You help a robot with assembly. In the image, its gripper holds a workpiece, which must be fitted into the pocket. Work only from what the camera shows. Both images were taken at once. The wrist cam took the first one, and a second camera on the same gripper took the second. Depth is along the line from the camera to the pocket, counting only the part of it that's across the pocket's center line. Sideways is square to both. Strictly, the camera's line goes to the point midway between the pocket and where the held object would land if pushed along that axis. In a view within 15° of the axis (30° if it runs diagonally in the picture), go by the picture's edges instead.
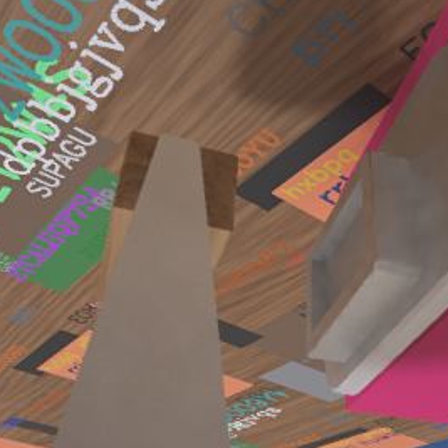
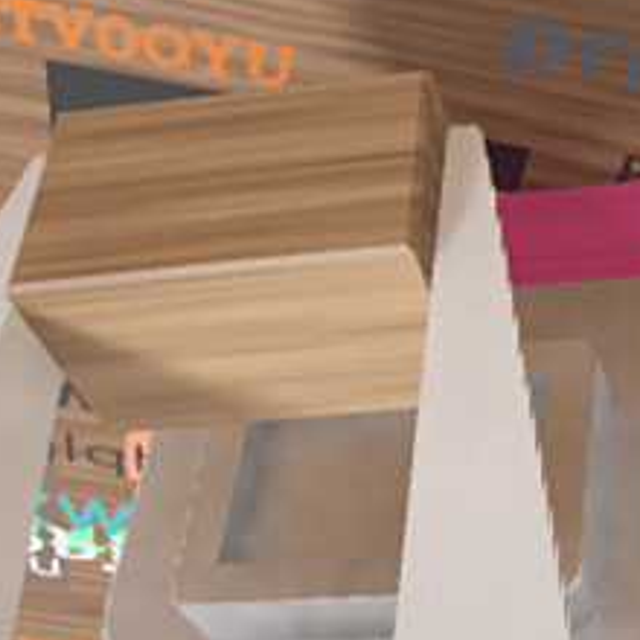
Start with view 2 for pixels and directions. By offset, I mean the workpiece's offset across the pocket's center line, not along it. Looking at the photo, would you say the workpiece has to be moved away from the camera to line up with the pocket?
Yes
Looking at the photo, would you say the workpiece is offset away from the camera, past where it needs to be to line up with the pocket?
No
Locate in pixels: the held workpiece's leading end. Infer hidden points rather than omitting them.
(303, 331)
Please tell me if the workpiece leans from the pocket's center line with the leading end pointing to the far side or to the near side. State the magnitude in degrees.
far side, 1°
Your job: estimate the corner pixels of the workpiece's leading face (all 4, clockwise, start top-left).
(156, 268), (478, 235), (469, 401), (119, 432)
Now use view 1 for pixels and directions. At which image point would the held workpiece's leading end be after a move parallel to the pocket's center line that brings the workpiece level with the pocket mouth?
(336, 262)
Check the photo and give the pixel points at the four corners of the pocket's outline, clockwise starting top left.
(361, 176), (366, 258), (311, 333), (311, 259)
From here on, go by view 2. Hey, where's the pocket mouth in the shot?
(387, 467)
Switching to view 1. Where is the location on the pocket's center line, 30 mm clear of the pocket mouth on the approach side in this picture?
(215, 237)
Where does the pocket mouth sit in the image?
(335, 259)
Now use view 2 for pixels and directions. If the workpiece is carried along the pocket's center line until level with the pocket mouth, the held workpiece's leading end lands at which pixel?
(390, 477)
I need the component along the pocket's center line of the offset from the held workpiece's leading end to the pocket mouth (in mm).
30 mm
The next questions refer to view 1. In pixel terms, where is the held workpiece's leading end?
(216, 241)
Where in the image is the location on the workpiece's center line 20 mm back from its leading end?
(131, 223)
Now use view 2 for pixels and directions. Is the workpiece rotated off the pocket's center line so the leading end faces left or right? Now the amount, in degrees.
left, 2°
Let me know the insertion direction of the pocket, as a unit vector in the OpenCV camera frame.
[0.20, 0.62, 0.76]
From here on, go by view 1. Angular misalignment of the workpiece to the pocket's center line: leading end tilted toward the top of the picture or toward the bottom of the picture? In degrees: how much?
down, 1°
